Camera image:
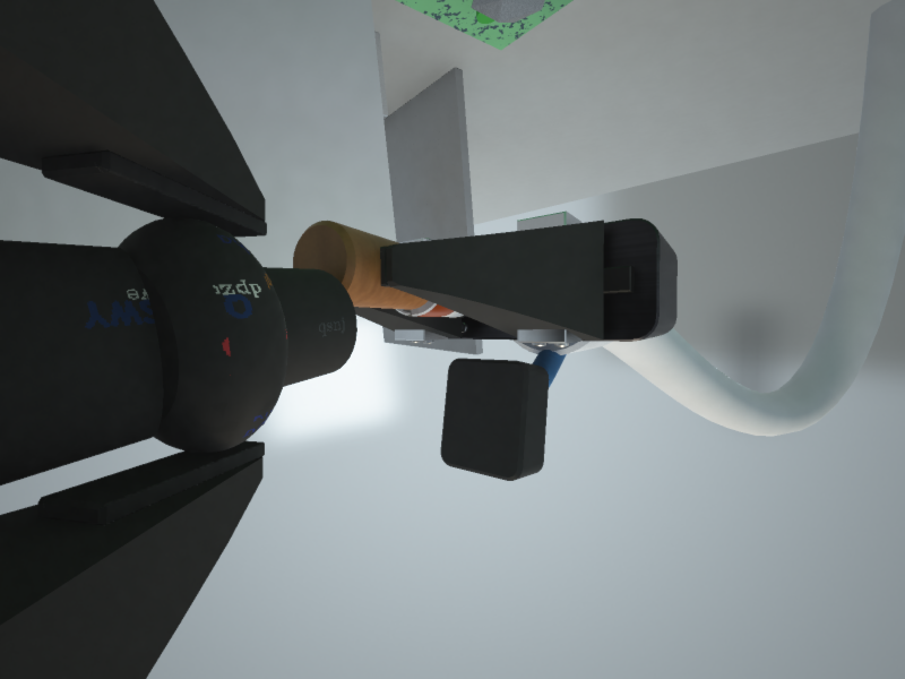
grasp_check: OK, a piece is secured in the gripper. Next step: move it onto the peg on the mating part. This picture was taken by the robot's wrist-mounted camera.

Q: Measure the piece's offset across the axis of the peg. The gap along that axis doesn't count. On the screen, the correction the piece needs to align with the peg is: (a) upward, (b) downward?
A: (a) upward
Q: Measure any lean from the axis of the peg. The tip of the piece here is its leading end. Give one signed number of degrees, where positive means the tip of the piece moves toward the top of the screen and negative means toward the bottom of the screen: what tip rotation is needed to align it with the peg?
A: -5.4
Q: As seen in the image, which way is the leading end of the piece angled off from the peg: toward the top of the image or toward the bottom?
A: top
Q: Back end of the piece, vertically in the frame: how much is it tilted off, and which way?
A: 5.4°, down
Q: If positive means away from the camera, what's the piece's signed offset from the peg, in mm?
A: -1.8 mm
